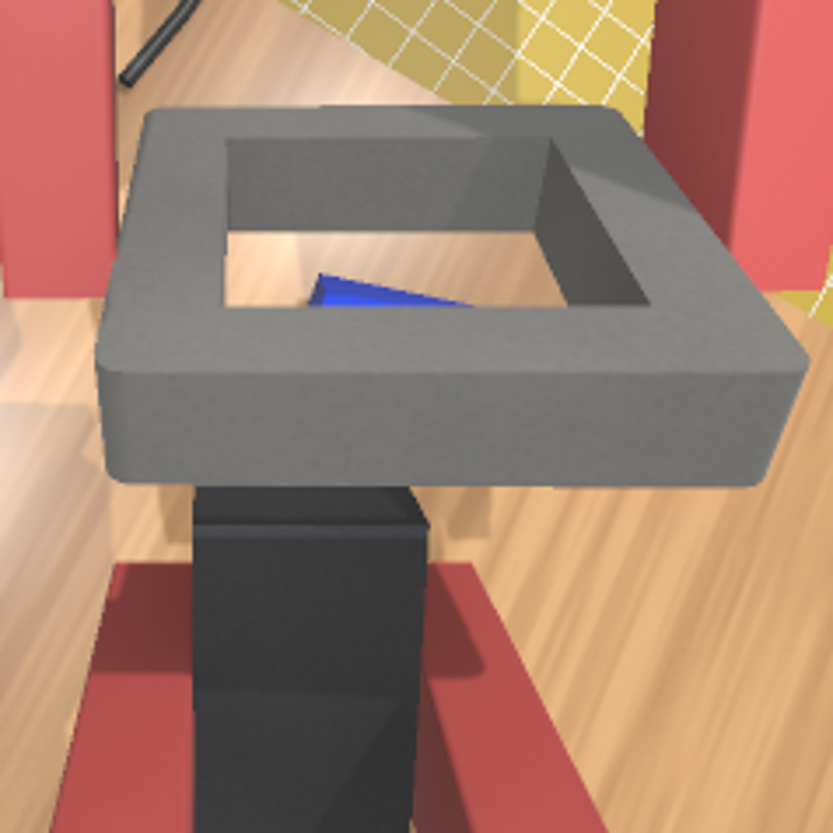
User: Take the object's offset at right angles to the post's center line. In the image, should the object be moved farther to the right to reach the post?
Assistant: No
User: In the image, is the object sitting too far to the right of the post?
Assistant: Yes
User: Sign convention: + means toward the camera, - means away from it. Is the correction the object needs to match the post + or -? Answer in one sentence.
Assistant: The correction is -.
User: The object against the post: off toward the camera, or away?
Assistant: toward the camera
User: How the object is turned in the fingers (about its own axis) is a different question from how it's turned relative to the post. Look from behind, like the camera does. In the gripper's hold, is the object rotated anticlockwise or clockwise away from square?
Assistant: It's rotated clockwise by 5 degrees.
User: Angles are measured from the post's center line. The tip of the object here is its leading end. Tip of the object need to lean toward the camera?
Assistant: Yes
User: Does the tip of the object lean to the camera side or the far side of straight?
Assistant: It leans to the far side, by 21°.
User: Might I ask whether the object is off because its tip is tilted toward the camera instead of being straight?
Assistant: No
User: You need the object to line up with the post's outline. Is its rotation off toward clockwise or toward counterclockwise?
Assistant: It's off toward clockwise.
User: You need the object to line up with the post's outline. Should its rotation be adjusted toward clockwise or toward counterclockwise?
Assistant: It should be adjusted toward counterclockwise.
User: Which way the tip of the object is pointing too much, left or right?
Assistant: It points too much to the left.
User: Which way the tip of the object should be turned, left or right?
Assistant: It should be turned to the right.
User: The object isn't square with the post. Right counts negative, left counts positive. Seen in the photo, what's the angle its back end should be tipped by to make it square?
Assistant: 2°
